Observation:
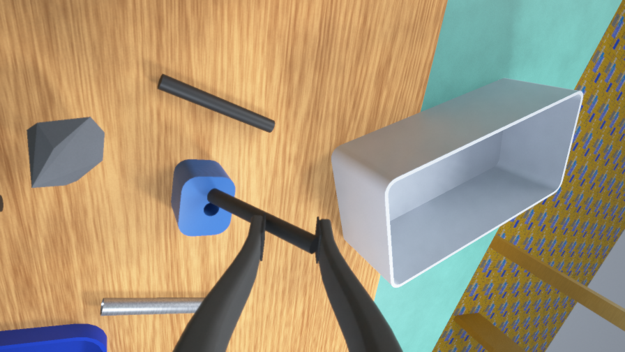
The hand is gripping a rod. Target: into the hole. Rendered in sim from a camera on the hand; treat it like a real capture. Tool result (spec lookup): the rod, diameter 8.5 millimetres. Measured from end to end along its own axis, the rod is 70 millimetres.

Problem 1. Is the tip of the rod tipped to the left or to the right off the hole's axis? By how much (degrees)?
Left, 23.9°
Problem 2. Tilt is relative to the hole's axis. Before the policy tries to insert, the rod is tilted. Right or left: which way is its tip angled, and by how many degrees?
Left, 23.9 degrees
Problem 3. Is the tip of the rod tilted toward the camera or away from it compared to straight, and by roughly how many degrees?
Toward the camera, 10.6°
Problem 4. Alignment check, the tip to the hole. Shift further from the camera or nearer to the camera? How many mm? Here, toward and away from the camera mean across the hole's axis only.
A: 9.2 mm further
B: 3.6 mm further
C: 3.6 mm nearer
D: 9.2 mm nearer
A
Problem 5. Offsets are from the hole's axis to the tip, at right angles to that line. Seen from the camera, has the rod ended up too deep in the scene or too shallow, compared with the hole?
Too shallow
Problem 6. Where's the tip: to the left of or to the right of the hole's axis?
Right
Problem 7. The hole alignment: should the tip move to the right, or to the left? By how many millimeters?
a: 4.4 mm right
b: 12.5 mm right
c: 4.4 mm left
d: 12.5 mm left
c
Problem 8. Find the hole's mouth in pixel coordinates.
(211, 209)
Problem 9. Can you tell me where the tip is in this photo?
(213, 195)
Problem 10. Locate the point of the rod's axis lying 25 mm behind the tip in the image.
(245, 211)
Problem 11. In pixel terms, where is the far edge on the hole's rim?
(214, 215)
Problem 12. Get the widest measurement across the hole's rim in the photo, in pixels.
16 px
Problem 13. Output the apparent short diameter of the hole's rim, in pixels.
13 px
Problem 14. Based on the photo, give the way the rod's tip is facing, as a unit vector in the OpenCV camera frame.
[-0.80, -0.30, 0.52]
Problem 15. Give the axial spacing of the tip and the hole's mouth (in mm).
2.9 mm
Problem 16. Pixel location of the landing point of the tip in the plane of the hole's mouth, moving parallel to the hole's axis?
(211, 193)
